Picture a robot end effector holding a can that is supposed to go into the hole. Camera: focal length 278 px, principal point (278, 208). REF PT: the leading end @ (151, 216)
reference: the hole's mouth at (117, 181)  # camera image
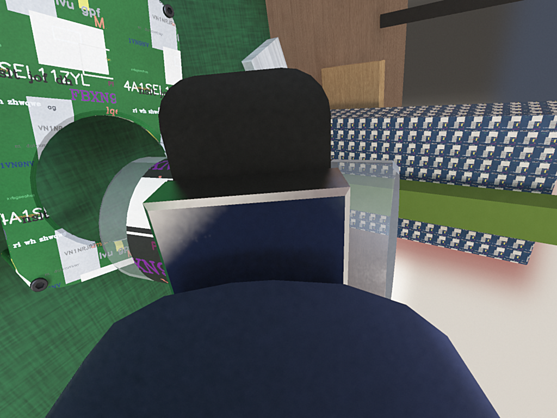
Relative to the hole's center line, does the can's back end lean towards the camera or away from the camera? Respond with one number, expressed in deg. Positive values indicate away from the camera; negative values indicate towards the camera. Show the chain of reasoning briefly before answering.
Leading end at (151, 216)
50 mm back along its center line: (245, 226)
If it were straight, that would be at (224, 241)
The difference has a component of 19.7 px away from the camera
At about 1.69 px/mm, that's 19.7 / 1.69 = 11.7 mm
Its back end leans asin(11.7 / 50) = 14° that way, so its leading end points towards the camera
Final answer: 14
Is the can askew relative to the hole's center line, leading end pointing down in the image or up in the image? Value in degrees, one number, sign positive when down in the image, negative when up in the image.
9
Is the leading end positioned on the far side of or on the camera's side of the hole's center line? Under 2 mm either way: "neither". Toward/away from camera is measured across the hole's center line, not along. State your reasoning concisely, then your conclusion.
Leading end at (151, 216), hole at (117, 181)
Gap along the axis ≈ 12.7 mm
Pushed straight in, it lands at (137, 212)
Its miss has a component of 29.0 px away from the camera
Scale that way ≈ 2.07 px/mm
Offset = 29.0 / 2.07 = 14.0 mm
Final answer: Far side
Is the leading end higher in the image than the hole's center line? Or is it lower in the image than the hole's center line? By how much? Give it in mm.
11.6 mm lower
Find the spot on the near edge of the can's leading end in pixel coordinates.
(102, 203)
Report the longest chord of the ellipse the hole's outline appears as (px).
136
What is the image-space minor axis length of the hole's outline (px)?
127
